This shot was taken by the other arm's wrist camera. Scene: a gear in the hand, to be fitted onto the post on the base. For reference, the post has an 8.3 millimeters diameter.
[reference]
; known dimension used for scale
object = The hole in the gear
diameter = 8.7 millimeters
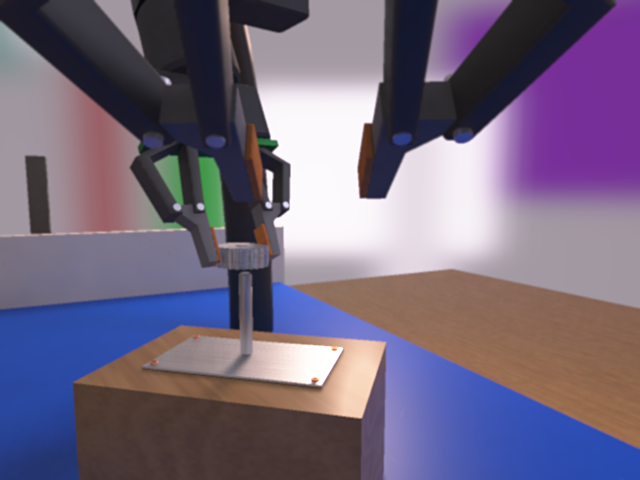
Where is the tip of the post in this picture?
(245, 272)

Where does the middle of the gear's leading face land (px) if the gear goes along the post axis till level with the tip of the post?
(241, 272)

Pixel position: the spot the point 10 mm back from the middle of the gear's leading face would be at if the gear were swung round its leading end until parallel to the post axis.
(240, 250)

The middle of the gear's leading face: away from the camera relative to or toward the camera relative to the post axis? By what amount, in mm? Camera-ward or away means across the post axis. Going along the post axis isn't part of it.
Hard to tell from this view: somewhere between 3 mm toward and 13 mm away. I'd look again from closer, or from another side.

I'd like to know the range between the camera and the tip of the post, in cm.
30.3 cm

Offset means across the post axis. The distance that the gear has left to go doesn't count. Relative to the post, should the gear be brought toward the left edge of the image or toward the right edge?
It should be brought toward the right edge.

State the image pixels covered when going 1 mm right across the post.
1.5

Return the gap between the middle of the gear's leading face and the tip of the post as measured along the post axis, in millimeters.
5 mm

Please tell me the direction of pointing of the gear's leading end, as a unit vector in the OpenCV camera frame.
[-0.03, 0.99, 0.10]

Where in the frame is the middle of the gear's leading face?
(241, 265)
